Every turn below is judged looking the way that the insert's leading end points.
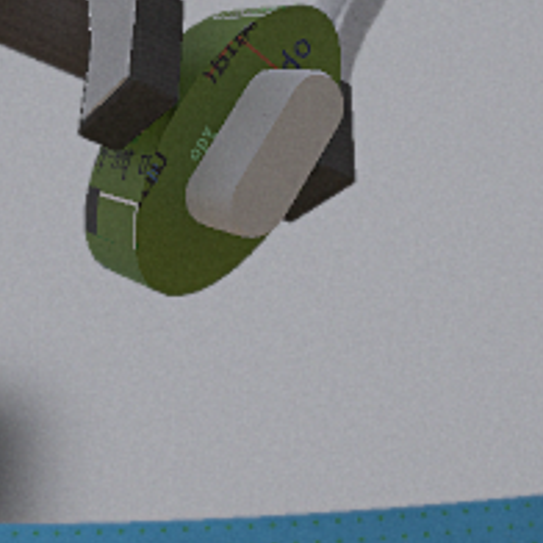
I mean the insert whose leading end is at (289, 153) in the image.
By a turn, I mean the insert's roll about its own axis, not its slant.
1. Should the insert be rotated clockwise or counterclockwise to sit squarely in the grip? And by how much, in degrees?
Clockwise, 13°
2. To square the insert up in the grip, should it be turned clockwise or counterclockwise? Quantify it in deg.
Clockwise, 13°
